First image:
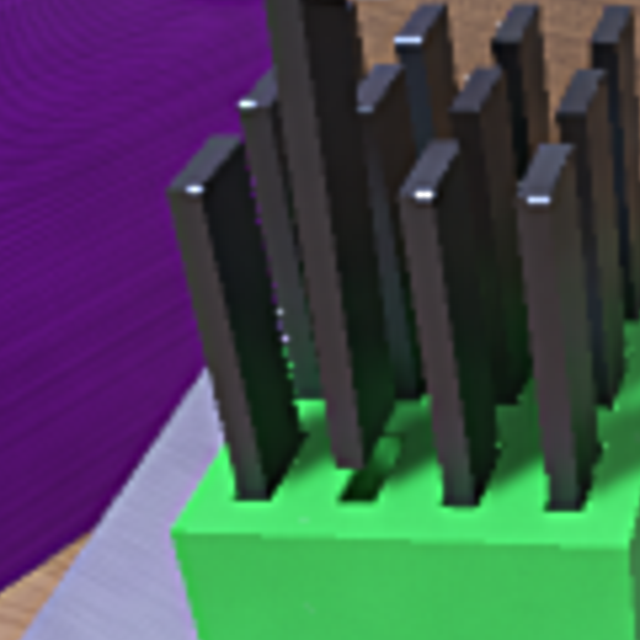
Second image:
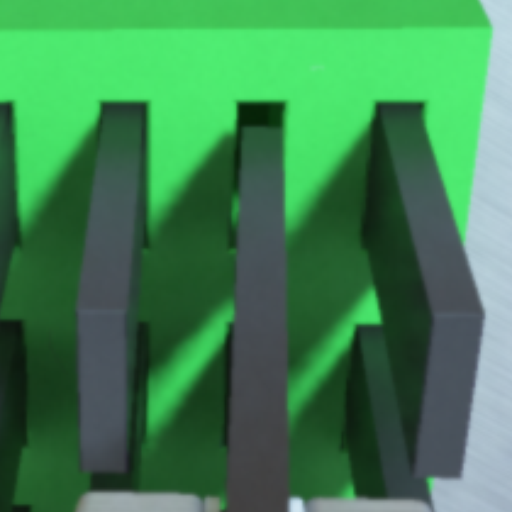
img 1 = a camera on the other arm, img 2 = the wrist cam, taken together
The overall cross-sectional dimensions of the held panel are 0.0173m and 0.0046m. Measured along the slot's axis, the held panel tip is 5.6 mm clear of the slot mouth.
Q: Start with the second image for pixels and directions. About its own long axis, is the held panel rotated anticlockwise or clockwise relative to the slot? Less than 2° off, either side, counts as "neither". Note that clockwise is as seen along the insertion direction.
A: neither
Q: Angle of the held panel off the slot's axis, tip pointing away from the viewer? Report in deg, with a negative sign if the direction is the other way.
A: 0
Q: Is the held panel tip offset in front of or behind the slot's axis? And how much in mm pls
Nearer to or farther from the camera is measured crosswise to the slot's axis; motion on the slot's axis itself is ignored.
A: Behind, 0.1 mm
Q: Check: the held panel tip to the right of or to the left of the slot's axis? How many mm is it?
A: 0.0 mm
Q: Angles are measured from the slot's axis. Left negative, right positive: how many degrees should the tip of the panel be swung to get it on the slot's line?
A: -2°
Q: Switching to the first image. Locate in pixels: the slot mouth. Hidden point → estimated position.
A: (371, 468)
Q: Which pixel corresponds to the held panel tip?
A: (366, 437)
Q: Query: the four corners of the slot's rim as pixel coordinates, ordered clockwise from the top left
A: (370, 435), (404, 436), (373, 503), (336, 502)
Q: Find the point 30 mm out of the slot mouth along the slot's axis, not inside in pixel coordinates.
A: (340, 294)
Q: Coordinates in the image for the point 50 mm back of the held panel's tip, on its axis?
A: (323, 126)
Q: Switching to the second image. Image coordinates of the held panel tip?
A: (259, 199)
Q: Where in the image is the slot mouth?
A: (257, 179)
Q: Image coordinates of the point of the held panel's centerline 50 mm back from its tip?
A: (254, 428)
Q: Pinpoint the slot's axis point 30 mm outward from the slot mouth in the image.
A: (265, 296)
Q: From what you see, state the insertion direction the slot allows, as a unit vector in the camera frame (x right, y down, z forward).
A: [0.08, -0.57, 0.82]
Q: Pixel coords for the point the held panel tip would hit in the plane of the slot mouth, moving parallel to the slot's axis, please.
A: (257, 179)
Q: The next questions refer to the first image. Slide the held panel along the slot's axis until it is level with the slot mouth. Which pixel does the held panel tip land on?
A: (371, 468)
